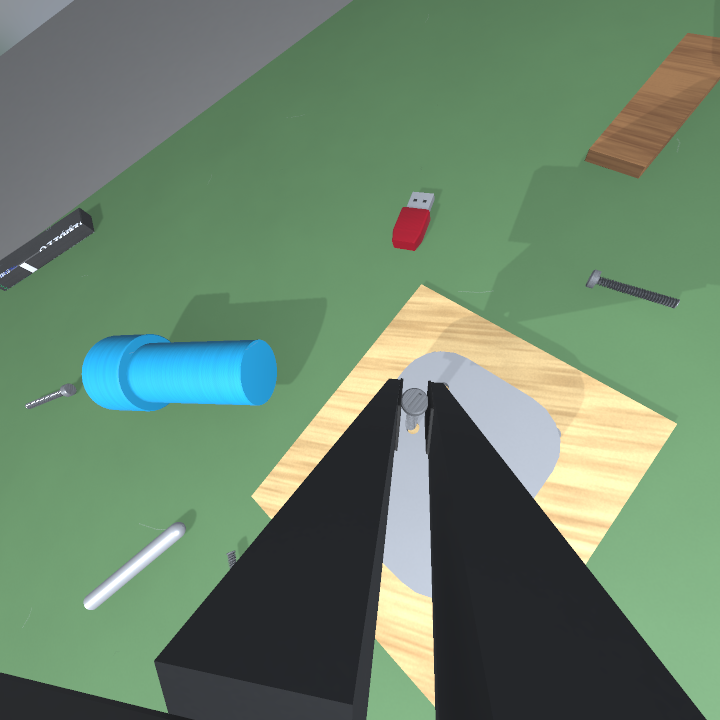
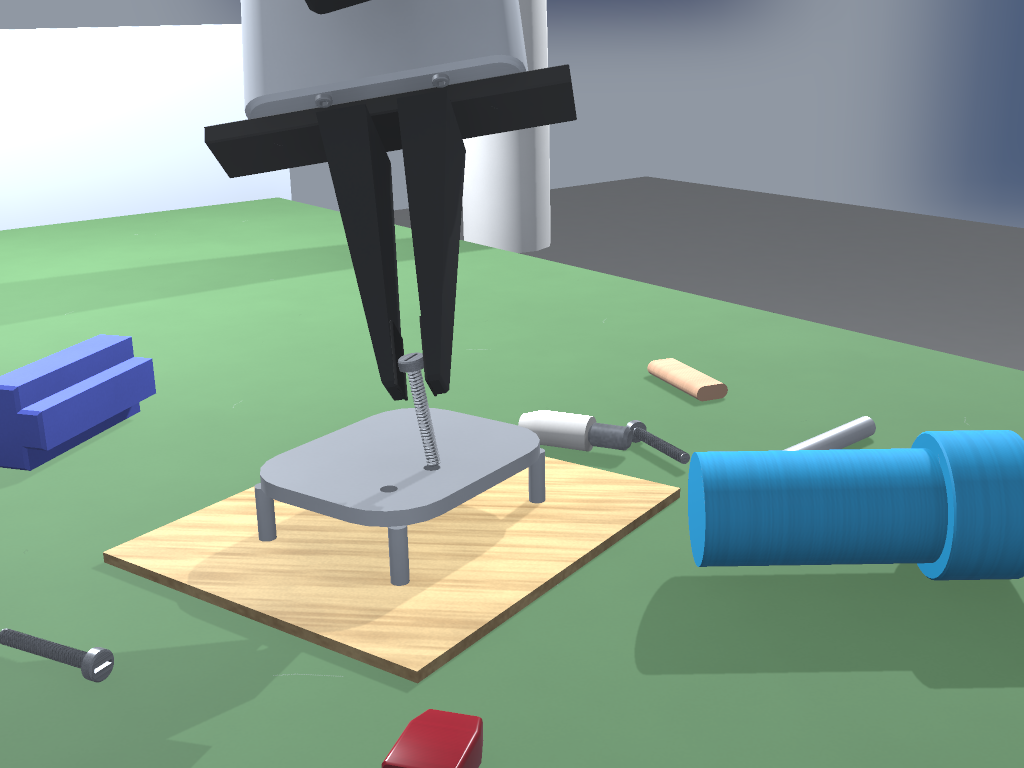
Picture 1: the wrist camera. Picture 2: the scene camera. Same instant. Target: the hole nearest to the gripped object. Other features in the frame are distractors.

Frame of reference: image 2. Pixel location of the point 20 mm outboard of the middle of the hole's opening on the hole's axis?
(429, 399)

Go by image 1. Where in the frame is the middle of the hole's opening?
(412, 427)

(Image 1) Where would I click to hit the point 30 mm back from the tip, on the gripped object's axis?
(414, 402)

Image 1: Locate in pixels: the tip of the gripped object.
(410, 425)

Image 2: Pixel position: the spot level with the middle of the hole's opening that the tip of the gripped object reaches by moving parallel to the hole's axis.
(434, 468)

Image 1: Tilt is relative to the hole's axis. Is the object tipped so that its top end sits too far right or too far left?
right

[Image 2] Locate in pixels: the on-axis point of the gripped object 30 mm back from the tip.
(412, 363)

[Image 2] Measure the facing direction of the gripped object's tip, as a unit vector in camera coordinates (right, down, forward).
[0.17, 0.92, 0.36]

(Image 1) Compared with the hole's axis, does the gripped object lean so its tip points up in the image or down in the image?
down

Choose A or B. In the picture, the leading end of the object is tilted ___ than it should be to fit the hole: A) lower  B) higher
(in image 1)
A

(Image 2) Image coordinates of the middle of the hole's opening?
(432, 467)

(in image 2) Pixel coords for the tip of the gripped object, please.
(433, 463)

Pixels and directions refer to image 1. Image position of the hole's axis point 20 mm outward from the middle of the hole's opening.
(405, 417)

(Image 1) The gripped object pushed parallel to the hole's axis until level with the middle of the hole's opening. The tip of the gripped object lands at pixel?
(411, 425)

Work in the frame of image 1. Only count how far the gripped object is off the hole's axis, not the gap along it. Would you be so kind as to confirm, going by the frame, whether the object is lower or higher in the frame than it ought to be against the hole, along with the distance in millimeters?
Higher, 0.6 mm
